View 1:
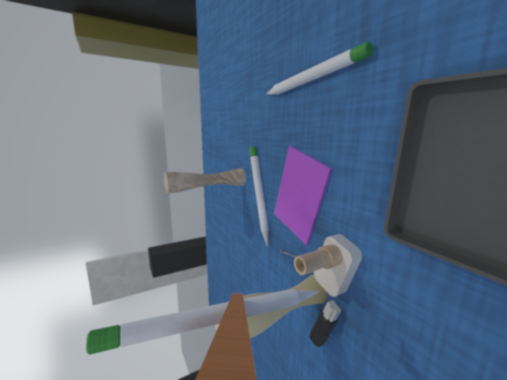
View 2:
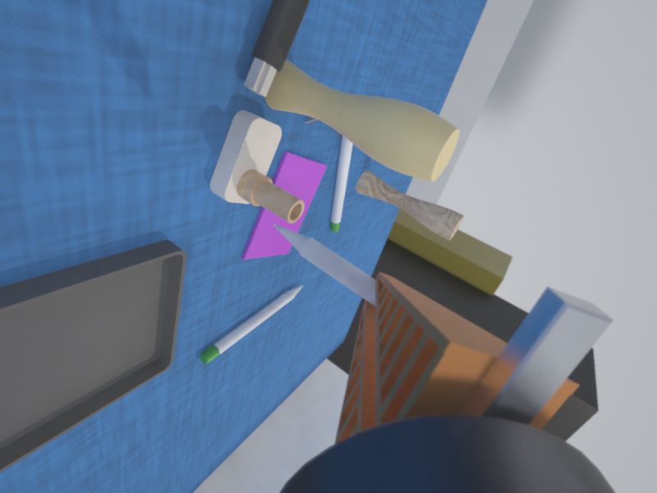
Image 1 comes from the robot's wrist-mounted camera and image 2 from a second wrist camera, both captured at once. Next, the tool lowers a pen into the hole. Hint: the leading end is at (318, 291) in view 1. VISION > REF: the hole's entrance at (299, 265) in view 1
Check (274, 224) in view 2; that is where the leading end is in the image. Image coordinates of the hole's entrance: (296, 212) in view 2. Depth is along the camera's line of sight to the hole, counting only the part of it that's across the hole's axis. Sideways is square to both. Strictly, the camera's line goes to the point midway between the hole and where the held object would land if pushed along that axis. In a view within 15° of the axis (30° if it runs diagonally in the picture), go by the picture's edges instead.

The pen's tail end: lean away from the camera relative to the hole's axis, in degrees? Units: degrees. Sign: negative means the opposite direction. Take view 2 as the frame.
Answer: 6
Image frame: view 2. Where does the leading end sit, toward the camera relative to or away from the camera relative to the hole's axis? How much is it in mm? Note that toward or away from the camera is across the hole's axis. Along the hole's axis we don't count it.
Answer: toward, 26 mm
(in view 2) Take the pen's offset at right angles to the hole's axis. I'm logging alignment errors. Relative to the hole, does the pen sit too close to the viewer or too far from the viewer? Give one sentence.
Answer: It sits too close to the viewer.
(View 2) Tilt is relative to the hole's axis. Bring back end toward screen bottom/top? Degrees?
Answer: Toward screen top, 2°
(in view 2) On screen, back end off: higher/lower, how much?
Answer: Lower, 2°
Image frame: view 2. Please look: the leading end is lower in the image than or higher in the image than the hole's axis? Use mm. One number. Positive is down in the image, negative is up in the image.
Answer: 12
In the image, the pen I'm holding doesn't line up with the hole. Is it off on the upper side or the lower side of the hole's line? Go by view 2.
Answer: lower
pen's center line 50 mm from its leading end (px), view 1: (252, 306)
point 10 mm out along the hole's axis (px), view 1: (289, 268)
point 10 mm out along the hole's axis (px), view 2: (310, 220)
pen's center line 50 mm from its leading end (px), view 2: (358, 281)
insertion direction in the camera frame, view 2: [-0.80, -0.48, 0.36]
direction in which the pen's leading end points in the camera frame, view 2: [-0.81, -0.53, 0.26]
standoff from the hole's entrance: 7 mm
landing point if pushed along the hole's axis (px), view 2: (263, 218)
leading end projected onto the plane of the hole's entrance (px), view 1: (326, 288)
